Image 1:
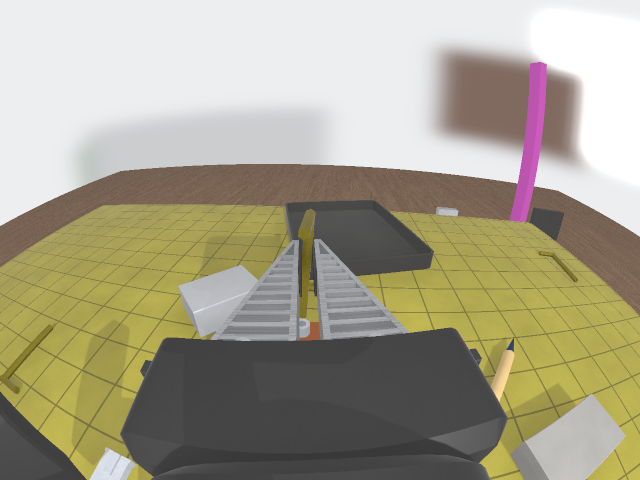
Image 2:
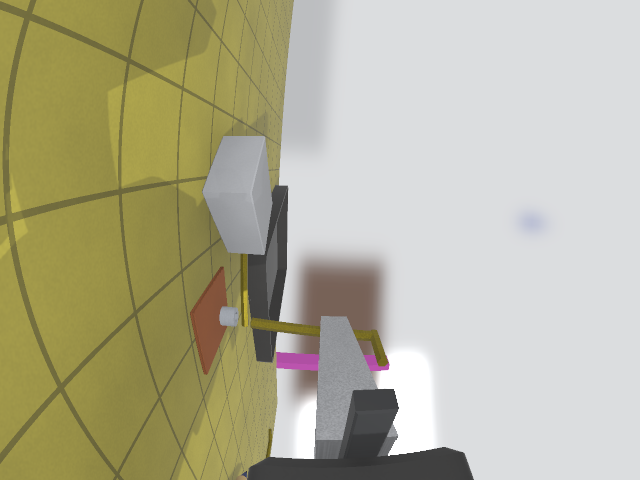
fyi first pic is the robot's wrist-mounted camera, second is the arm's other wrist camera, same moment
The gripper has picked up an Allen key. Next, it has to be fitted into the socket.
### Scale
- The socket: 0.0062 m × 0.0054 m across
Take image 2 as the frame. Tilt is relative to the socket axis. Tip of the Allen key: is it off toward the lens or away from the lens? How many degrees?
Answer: Toward the lens, 2°

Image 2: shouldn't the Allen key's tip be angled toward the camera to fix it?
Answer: no

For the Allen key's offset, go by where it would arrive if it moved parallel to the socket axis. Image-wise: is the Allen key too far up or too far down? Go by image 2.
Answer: Too far down

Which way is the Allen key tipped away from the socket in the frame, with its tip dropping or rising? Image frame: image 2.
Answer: rising

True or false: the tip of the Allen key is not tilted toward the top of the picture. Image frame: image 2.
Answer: False

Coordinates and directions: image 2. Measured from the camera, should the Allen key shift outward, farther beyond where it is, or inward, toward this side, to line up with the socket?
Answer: Outward

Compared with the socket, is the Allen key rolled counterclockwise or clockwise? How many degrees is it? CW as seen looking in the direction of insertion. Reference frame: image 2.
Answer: Can't tell exactly from this view: somewhere between 15 deg clockwise and 18 deg counterclockwise. A closer look or another angle would help.
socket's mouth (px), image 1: (301, 323)
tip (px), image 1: (302, 315)
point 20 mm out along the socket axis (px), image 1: (301, 299)
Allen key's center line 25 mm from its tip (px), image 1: (304, 283)
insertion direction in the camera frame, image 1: [-0.02, 0.91, 0.42]
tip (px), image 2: (251, 322)
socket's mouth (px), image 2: (236, 317)
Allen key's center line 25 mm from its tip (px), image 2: (297, 329)
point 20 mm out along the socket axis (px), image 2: (272, 320)
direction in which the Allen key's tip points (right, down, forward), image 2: [-0.99, -0.13, -0.04]
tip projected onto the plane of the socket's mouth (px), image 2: (235, 321)
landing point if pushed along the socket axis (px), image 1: (302, 326)

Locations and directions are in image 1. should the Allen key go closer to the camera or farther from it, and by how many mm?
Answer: farther from the camera, 2.8 mm
